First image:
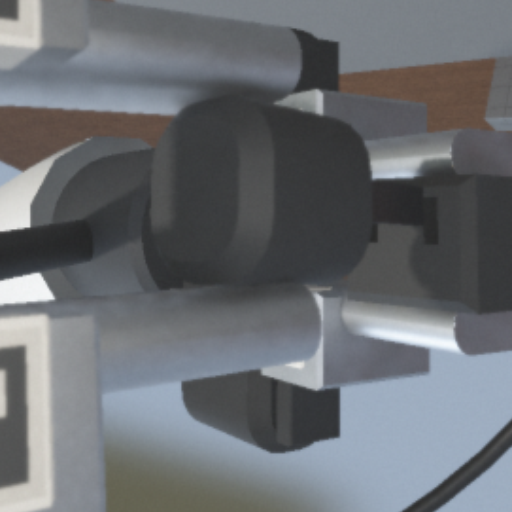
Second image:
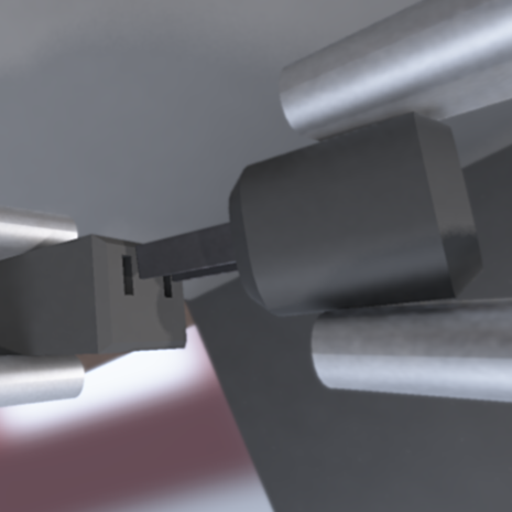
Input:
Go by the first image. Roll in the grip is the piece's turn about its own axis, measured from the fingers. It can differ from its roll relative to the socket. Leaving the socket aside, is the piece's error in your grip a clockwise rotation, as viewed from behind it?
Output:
Yes
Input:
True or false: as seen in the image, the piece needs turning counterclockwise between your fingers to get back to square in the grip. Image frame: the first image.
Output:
True
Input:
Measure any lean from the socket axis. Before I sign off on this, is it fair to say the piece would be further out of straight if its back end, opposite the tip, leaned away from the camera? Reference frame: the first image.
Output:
No
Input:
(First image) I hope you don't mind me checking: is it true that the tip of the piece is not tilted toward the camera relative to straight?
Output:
Yes
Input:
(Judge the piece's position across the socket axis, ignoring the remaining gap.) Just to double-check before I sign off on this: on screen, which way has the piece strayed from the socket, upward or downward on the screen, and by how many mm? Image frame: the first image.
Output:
Upward, 2.0 mm
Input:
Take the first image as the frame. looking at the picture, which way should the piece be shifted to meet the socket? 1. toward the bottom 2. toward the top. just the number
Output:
1
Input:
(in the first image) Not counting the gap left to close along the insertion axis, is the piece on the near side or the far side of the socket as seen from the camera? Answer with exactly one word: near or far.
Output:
far
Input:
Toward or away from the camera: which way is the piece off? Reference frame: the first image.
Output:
Away from the camera
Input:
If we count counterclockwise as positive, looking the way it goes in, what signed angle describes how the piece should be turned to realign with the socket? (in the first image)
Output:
-2°
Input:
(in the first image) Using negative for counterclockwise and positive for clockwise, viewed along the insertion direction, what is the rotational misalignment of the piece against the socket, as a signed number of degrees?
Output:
-2°
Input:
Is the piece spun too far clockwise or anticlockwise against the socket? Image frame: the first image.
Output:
anticlockwise
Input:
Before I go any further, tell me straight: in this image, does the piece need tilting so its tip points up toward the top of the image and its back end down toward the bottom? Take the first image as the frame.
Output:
Yes
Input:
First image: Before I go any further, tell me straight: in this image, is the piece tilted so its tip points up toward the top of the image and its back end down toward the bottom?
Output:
No
